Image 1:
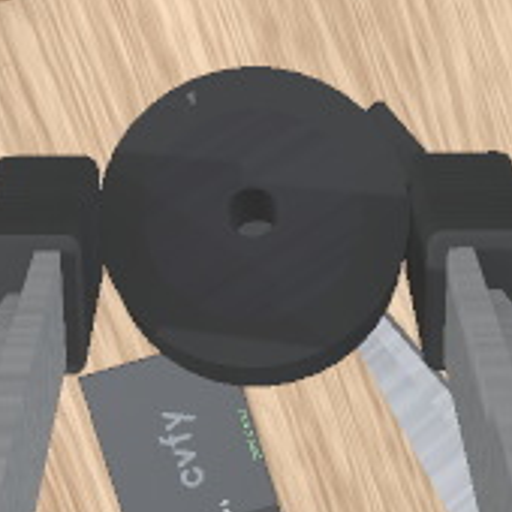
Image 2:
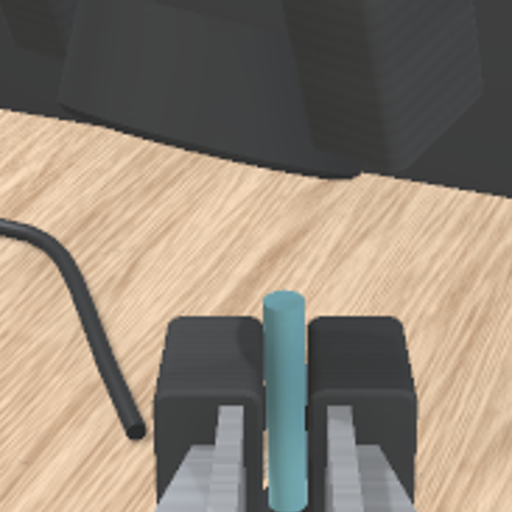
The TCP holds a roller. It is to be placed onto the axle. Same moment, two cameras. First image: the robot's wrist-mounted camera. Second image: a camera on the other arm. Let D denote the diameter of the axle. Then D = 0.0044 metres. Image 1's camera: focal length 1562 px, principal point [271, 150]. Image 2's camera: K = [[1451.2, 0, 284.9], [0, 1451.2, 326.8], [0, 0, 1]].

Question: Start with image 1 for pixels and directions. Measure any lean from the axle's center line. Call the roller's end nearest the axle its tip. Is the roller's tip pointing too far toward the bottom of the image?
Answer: Yes

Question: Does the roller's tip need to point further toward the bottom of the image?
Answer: No

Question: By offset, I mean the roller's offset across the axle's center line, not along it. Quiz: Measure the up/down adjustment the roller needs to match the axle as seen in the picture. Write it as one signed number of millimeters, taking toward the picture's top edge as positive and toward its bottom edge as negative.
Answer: +3.8 mm

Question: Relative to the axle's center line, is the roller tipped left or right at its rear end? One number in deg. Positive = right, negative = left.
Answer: -1
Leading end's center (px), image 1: [257, 243]
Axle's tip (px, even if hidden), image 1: [311, 186]
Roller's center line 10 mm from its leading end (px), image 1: [253, 217]
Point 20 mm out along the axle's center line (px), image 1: [315, 211]
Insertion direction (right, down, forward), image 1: [0.00, -0.11, 0.99]
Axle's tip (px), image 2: [283, 300]
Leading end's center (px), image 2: [208, 143]
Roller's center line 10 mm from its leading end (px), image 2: [232, 44]
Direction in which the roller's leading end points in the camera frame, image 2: [-0.24, 0.95, 0.18]
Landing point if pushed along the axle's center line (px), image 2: [216, 296]
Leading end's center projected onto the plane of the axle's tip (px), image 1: [259, 218]
